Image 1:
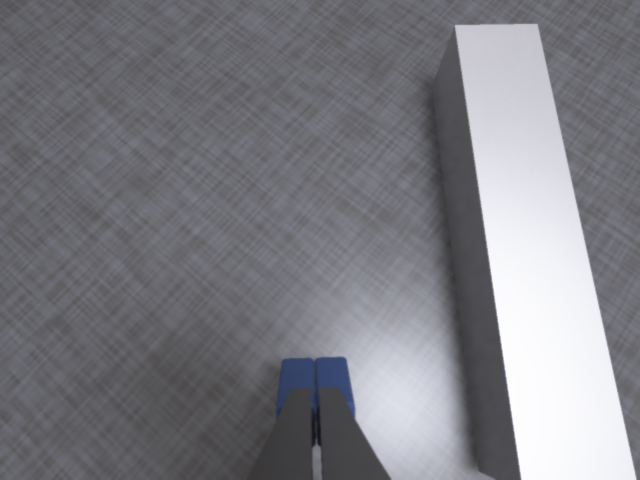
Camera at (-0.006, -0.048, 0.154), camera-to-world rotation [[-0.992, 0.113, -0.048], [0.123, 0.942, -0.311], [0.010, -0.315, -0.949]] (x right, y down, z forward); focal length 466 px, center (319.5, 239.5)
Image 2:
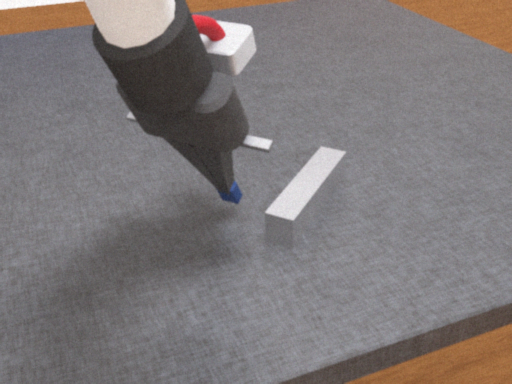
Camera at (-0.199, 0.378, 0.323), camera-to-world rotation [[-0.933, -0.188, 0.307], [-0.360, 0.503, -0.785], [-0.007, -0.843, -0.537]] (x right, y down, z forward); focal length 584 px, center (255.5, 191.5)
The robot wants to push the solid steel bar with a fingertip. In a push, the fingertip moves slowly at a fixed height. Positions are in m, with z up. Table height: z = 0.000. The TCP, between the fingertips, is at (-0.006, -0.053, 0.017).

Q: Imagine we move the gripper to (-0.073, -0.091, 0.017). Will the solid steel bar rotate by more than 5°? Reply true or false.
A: false
